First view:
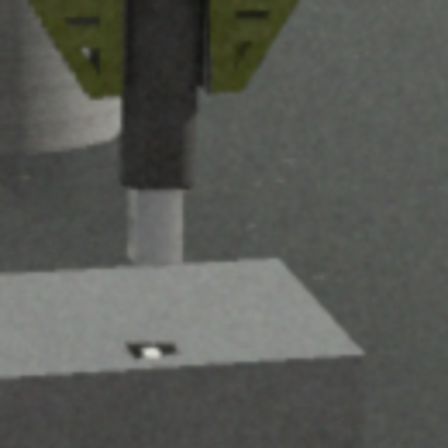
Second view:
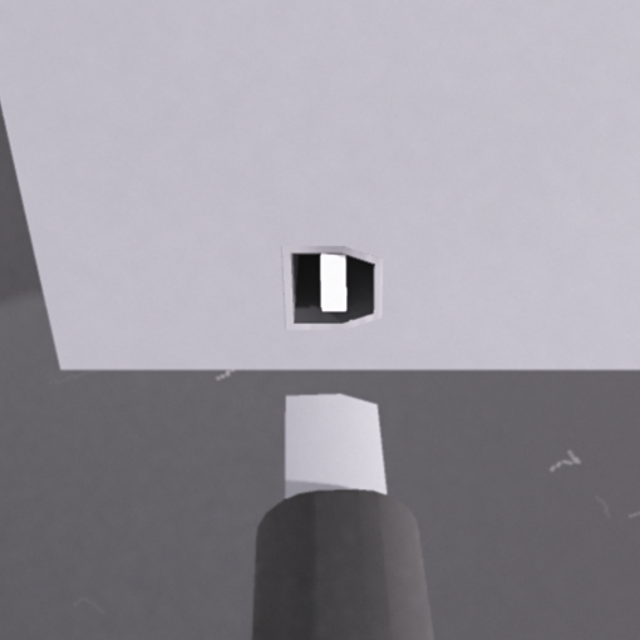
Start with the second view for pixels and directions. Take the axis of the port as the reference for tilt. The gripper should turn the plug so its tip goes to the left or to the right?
So the tip goes to the right.
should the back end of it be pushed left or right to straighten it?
left
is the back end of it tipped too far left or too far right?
right
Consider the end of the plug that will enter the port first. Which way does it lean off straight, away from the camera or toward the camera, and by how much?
Away from the camera, 5°
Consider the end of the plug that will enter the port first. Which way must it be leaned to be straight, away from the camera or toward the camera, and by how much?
Toward the camera, 5°
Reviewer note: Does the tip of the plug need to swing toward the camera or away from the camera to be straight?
The tip needs to swing 5° toward the camera.
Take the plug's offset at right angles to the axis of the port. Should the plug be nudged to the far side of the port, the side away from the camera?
No
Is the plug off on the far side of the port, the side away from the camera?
Yes
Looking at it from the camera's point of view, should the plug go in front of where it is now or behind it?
front
